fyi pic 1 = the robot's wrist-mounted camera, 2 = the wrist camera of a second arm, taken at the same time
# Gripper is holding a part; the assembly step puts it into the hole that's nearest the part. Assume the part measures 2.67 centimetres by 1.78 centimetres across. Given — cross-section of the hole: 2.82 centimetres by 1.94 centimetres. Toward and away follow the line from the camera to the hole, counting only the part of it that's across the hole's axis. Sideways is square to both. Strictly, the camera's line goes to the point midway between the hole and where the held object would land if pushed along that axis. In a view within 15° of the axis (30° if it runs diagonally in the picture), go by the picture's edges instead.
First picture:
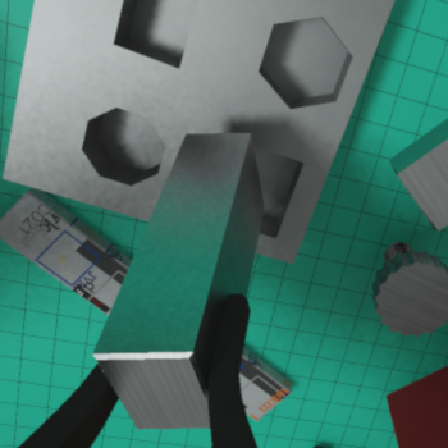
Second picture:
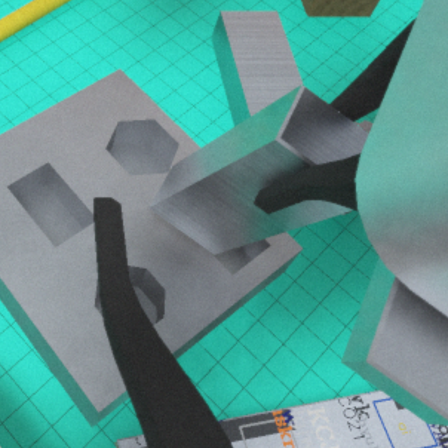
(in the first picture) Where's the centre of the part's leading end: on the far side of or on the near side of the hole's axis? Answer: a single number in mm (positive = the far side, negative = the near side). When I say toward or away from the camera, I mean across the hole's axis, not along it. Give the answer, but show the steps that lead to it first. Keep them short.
The first picture: leading end at [227, 171], hole at [261, 192]
The second picture: leading end at [192, 210], hole at [223, 230]
Let g be the gap along the axis, d the offset away from the first picture's camera, and s the offset to the right in the first picture
s ≈ -11.2 mm
In the first picture it looks -4.7 mm out along the axis: 0.33 g + 0.94 d + 0.09 s = -4.7
In the second picture it looks 0.7 mm out along the axis: 0.53 g - 0.23 d + 0.81 s = 0.7
Solving: g = 14.5 mm, d = -9.0 mm
So: -9.0
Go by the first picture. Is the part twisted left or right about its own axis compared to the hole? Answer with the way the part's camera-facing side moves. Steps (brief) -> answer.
Across its leading end, its midline runs from [199, 171] to [256, 170]
Matched to the hole, that would run from [199, 162] to [255, 179]
So it's rolled about 24° left
So: left
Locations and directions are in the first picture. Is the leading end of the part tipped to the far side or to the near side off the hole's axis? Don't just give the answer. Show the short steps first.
If it were straight, the part would be seen about 18° from end-on
It's seen about 38° from end-on
Its tail end leans 38 - 18 = 20° to the far side, so its leading end points to the near side
So: near side
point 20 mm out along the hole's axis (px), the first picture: [258, 214]
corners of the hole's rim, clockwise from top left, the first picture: [245, 142], [304, 162], [276, 238], [219, 221]
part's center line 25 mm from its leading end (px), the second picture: [230, 192]
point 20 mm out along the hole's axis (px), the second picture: [238, 201]
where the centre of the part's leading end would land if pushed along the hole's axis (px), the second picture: [182, 230]
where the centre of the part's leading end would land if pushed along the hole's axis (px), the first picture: [232, 157]
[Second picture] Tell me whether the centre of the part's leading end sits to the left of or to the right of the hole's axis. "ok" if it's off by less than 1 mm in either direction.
left
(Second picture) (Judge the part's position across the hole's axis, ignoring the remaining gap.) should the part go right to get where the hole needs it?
yes
